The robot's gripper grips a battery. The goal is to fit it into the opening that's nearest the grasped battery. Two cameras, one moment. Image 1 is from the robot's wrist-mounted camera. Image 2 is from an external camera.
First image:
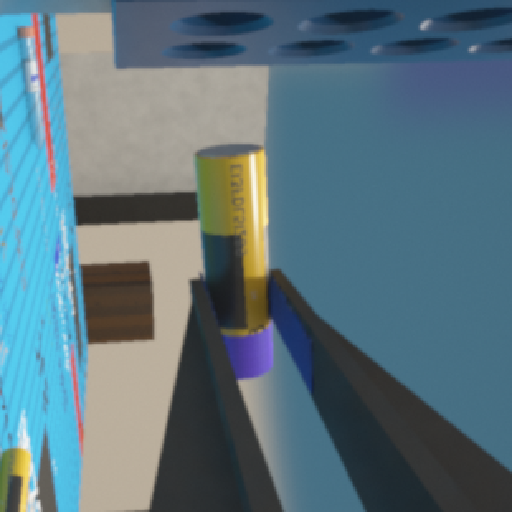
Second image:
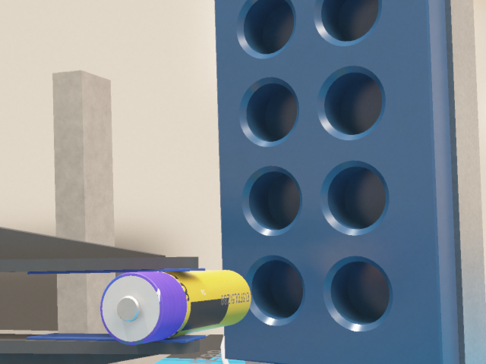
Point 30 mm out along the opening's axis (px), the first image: [225, 182]
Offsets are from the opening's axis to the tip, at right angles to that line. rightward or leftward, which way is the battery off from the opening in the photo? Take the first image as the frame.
rightward
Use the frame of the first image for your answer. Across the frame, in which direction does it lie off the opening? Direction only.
right
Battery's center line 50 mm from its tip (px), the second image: [130, 308]
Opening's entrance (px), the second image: [274, 290]
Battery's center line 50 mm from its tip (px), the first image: [242, 364]
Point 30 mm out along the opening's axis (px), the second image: [214, 303]
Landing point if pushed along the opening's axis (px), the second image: [271, 287]
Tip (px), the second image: [225, 297]
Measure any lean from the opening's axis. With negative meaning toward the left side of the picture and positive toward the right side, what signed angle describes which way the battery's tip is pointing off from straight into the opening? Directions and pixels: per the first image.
-3°
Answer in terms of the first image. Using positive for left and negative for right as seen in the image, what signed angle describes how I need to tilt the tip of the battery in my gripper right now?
-3°
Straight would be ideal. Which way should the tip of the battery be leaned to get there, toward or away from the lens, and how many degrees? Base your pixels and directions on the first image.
Away from the lens, 12°
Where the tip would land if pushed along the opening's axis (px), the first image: [226, 23]
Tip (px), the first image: [228, 149]
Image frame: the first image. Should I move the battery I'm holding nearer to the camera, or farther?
I should move it farther.
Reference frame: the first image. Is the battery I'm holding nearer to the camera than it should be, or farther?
It's nearer than it should be.
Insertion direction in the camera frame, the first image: [-0.04, -0.97, -0.22]
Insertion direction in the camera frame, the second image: [0.54, 0.01, 0.84]
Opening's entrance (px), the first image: [221, 25]
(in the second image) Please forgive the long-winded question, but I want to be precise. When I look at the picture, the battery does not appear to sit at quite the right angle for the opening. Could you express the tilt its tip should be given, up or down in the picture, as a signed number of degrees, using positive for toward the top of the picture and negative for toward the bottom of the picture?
+2°
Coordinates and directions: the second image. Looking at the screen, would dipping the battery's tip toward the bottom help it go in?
No
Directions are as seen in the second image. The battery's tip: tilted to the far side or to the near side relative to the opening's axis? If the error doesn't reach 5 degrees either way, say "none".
Far side
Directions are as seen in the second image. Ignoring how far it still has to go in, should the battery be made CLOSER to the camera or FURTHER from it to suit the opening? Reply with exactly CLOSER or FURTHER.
CLOSER
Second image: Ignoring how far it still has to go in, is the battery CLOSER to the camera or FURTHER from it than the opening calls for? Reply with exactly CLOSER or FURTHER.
FURTHER
